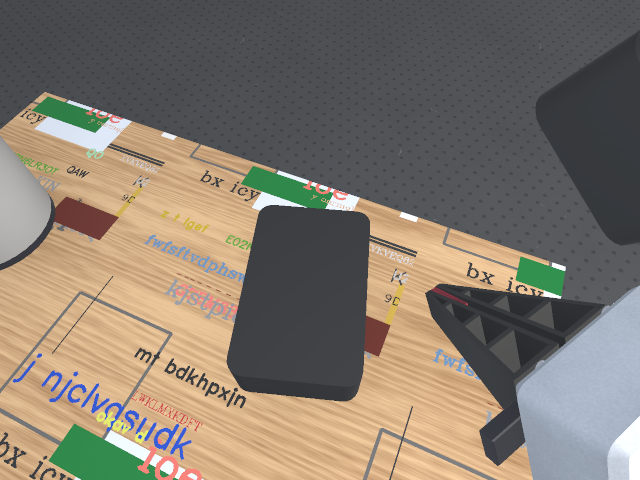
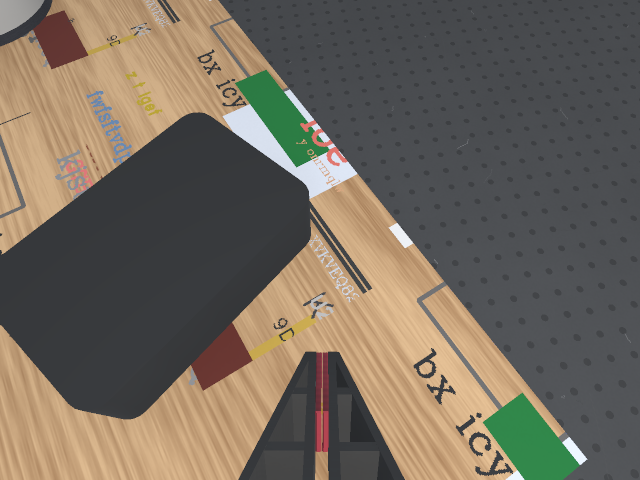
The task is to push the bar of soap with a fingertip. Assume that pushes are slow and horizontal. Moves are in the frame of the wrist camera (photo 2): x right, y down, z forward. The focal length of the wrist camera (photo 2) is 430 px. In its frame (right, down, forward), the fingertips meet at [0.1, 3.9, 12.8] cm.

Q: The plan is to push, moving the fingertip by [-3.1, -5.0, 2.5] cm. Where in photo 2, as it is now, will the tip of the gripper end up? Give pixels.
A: [235, 210]

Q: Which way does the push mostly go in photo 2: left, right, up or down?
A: up

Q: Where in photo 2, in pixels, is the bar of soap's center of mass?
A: [165, 254]

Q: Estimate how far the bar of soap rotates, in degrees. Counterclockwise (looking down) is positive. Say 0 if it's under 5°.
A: 27

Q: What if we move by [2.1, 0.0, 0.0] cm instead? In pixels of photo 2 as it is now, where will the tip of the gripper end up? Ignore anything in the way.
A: [393, 370]
